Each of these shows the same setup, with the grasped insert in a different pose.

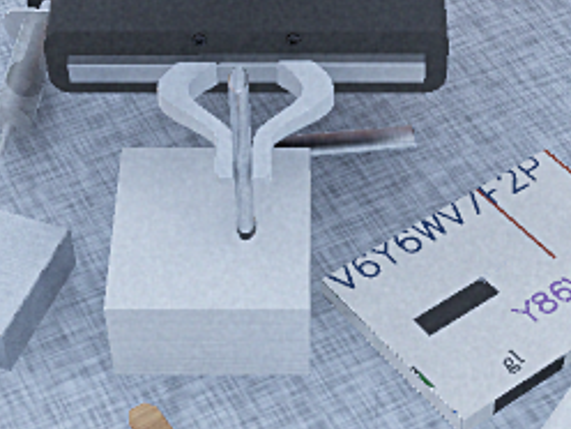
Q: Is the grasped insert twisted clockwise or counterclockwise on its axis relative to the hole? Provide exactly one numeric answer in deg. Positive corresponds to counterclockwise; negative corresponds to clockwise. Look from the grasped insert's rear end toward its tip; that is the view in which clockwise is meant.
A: 0
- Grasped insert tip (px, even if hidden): [245, 221]
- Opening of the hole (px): [246, 226]
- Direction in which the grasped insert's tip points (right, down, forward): [-0.01, 0.65, 0.76]

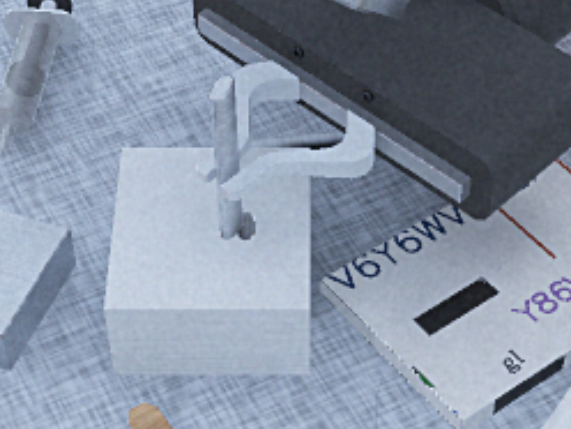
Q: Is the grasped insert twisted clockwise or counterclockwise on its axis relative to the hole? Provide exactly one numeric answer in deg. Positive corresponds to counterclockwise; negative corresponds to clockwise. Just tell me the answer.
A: -24
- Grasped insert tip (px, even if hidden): [232, 228]
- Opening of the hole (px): [246, 226]
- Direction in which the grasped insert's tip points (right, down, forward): [0.00, 0.65, 0.76]

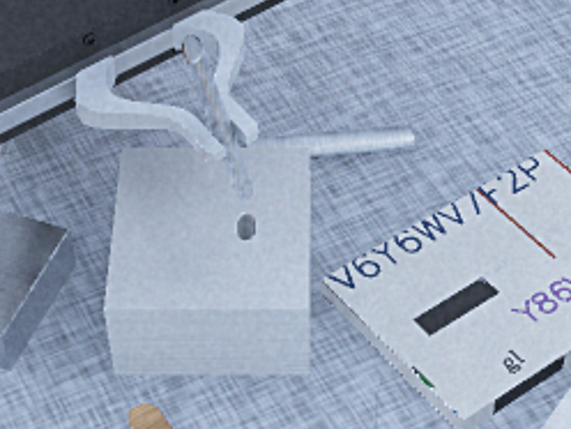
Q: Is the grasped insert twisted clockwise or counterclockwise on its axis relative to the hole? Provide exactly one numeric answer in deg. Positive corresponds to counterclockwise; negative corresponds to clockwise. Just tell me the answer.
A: 12
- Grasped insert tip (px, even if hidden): [243, 188]
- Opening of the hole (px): [246, 226]
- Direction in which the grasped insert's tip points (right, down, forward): [0.18, 0.58, 0.79]

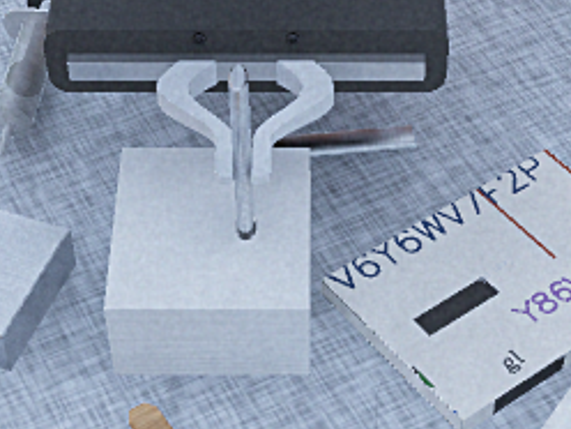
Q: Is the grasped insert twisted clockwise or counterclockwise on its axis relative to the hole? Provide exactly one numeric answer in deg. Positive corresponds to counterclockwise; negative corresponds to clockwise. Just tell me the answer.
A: 0
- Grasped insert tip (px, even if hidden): [245, 220]
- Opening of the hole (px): [246, 226]
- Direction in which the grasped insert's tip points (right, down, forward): [-0.01, 0.65, 0.76]

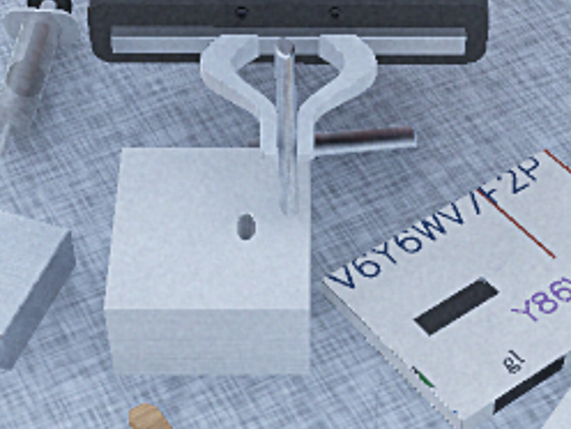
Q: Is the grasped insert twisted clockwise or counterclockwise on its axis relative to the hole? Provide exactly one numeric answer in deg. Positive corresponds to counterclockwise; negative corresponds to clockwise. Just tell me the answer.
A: 8
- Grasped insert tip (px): [289, 208]
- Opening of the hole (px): [246, 226]
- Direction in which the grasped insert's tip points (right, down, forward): [0.00, 0.75, 0.66]

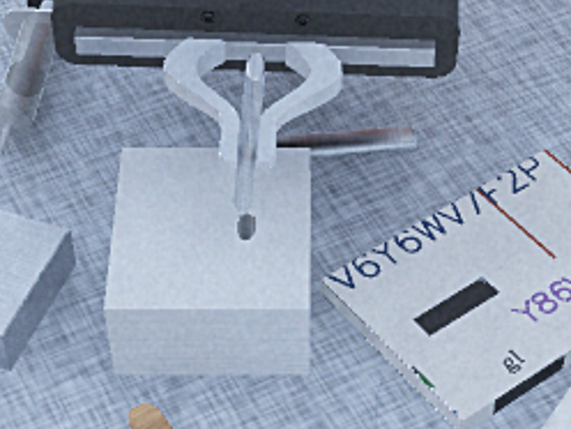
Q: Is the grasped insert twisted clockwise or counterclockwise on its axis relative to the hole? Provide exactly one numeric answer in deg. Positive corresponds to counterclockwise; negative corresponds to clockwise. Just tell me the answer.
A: -2
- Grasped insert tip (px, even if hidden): [242, 200]
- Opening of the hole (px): [246, 226]
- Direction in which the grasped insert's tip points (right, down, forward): [-0.11, 0.59, 0.80]

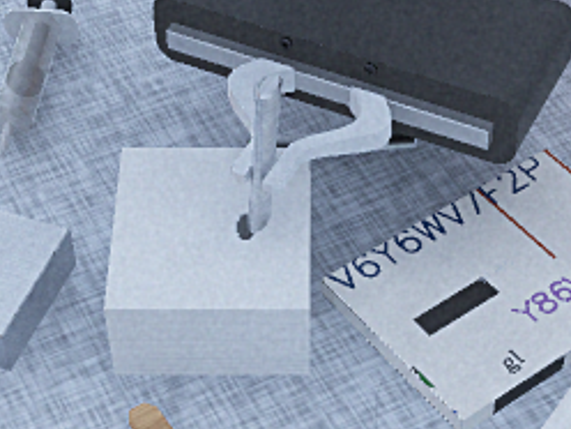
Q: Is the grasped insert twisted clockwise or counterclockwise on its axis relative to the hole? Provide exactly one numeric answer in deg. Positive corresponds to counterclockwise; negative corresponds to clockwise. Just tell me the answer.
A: -27
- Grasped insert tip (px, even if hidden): [258, 222]
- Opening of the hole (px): [246, 226]
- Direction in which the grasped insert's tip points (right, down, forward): [-0.09, 0.62, 0.78]

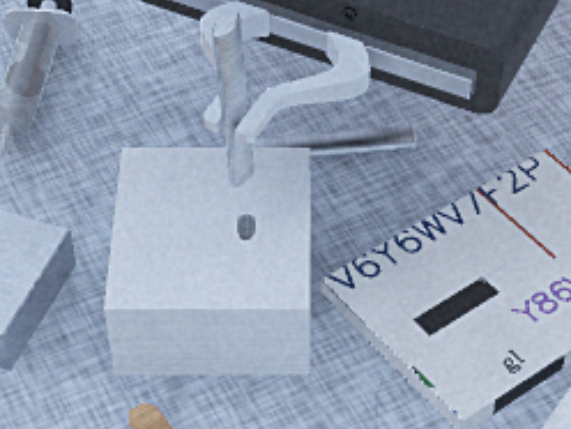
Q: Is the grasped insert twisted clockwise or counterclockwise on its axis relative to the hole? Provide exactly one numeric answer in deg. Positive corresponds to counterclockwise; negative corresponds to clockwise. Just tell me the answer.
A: -32
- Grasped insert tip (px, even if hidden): [241, 176]
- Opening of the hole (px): [246, 226]
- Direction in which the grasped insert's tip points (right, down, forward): [0.03, 0.65, 0.76]
